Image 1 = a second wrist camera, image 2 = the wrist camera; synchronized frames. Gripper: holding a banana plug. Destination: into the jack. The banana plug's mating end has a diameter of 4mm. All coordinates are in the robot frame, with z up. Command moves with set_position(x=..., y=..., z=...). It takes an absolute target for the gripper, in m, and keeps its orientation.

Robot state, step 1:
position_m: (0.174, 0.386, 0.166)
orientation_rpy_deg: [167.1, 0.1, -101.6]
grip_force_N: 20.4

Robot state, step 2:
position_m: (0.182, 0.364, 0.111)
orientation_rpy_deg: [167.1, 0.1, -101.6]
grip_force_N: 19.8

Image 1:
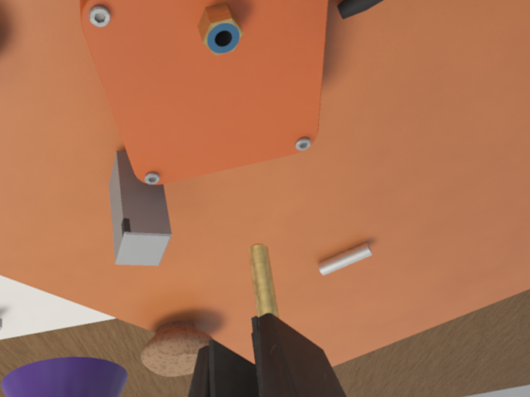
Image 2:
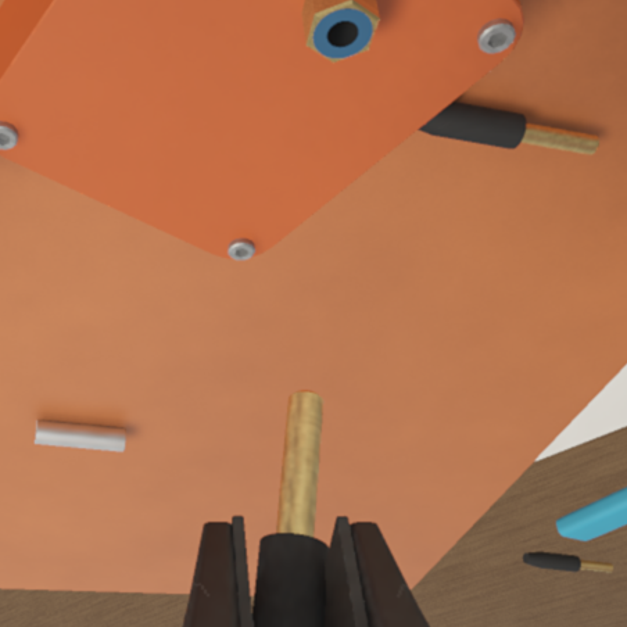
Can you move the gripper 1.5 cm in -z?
set_position(x=0.182, y=0.364, z=0.096)
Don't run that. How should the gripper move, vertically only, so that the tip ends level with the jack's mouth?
set_position(x=0.182, y=0.364, z=0.053)
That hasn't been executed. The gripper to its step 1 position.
set_position(x=0.174, y=0.386, z=0.166)
